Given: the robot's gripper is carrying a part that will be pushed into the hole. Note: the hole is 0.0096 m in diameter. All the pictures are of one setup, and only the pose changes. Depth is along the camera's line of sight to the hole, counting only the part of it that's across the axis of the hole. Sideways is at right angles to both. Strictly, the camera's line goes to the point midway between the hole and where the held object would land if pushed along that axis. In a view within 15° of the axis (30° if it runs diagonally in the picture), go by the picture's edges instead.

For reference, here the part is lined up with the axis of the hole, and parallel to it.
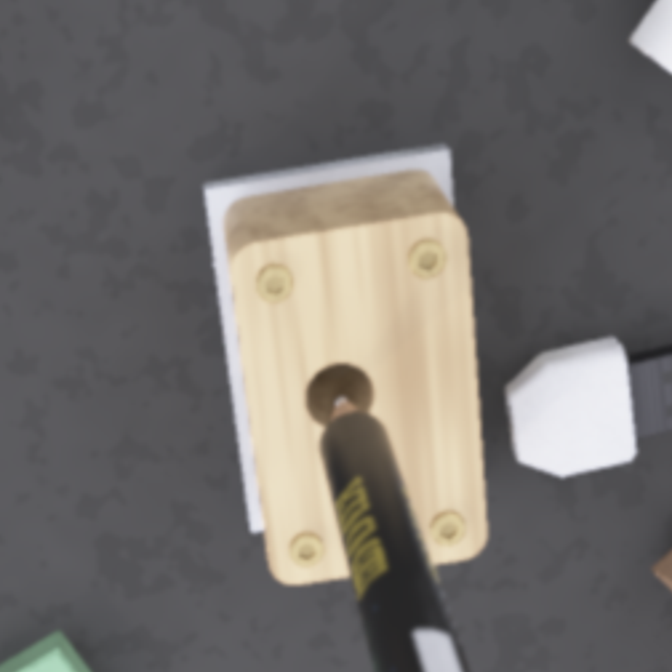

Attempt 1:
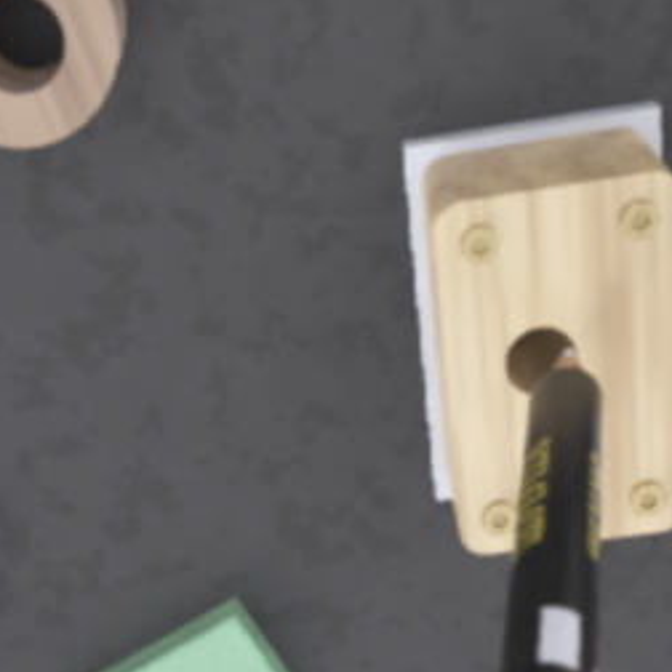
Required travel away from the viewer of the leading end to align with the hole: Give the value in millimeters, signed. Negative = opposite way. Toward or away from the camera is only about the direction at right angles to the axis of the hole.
0.1

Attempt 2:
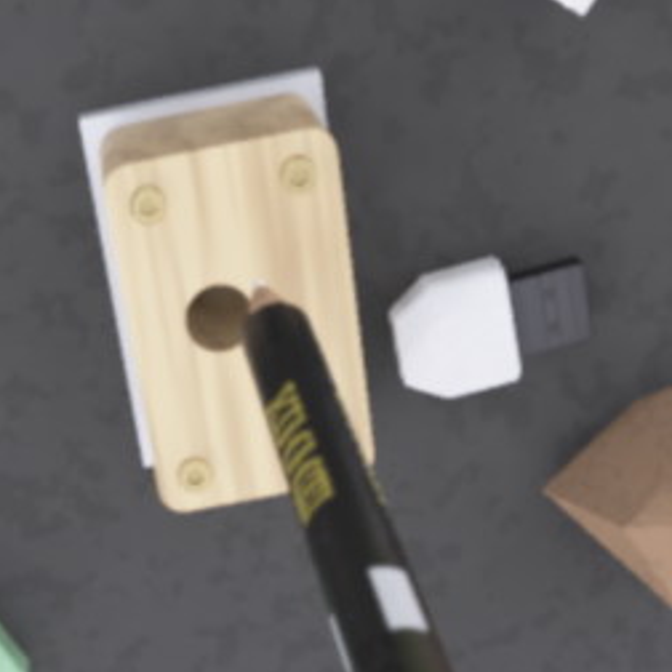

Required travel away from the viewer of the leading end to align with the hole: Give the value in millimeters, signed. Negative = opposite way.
5.9

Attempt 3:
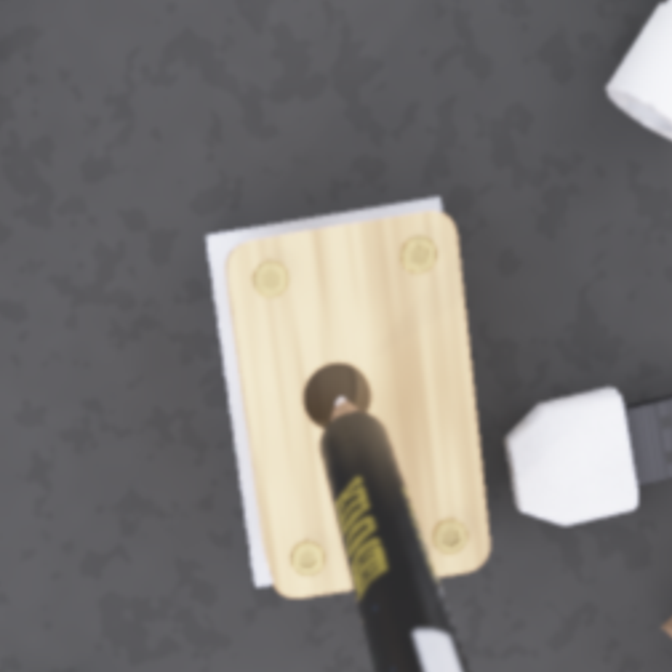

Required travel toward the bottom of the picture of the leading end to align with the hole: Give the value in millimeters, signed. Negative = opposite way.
-0.1

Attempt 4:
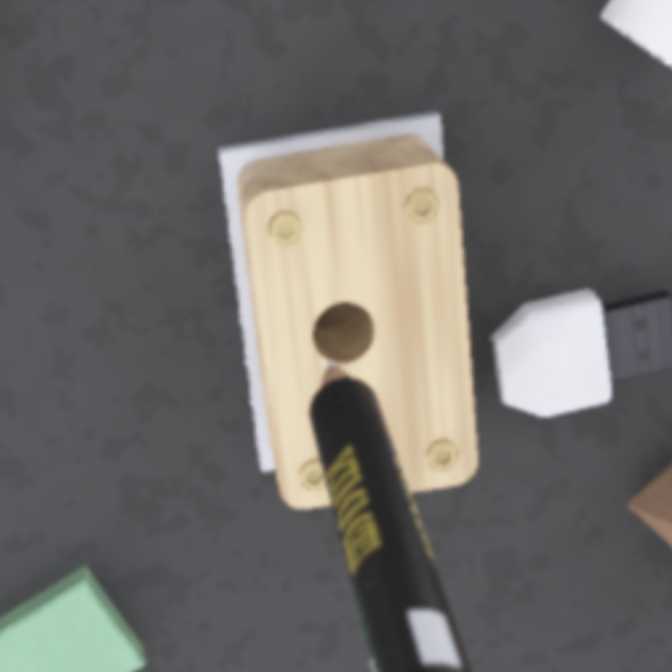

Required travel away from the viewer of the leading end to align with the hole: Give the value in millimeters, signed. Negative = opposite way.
7.3

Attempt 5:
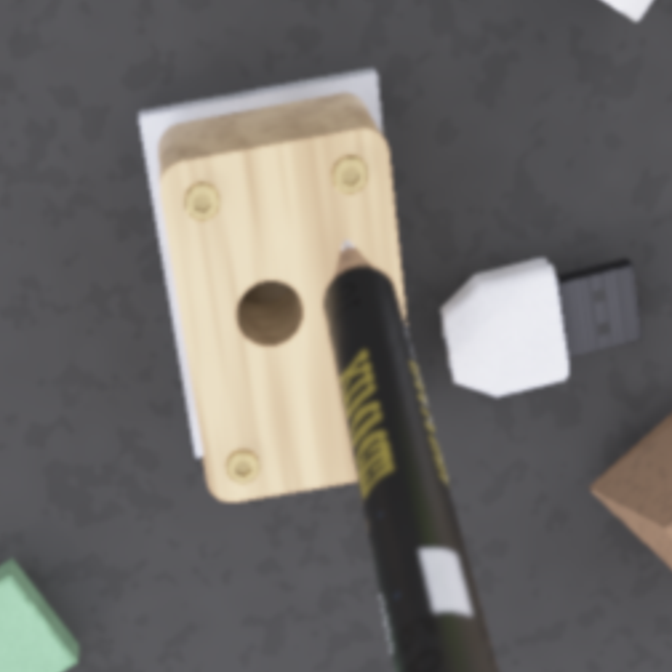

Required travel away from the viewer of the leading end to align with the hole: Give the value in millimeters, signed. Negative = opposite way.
10.6
